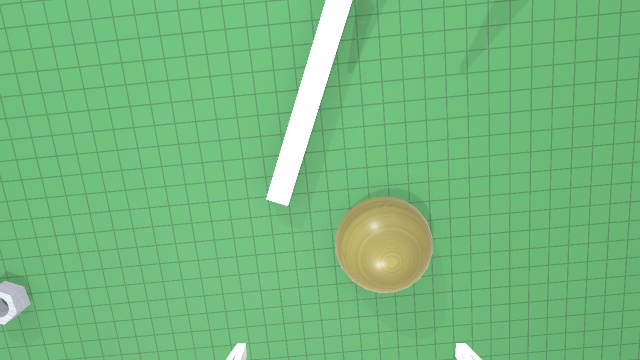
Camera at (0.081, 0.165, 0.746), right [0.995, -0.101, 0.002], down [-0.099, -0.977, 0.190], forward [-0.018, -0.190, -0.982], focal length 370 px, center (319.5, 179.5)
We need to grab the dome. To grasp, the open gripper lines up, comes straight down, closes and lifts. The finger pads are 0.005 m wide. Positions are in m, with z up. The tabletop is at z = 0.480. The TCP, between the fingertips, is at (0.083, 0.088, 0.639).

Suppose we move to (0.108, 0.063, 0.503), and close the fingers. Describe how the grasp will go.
A finger hits the dome on the way in.

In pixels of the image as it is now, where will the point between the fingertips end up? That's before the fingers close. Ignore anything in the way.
(373, 253)

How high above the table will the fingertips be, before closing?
0.023 m

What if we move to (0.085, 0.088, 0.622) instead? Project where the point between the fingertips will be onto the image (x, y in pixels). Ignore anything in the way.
(350, 320)

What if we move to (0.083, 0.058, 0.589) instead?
(347, 339)
